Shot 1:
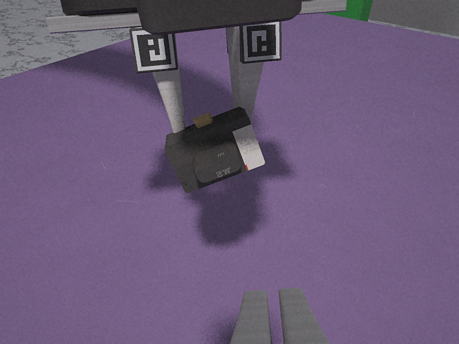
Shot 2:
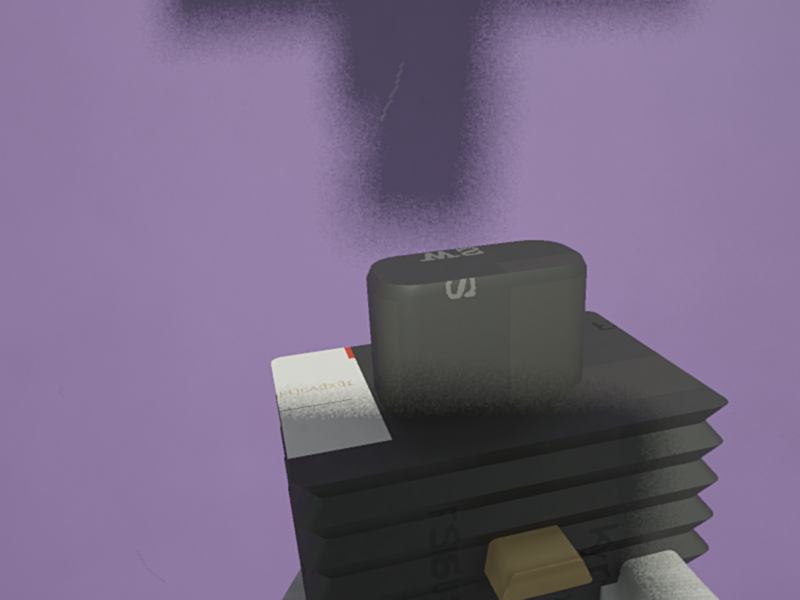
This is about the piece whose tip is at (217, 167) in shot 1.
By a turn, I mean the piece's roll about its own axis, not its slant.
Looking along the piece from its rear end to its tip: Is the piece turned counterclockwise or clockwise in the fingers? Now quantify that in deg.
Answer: 17 degrees clockwise
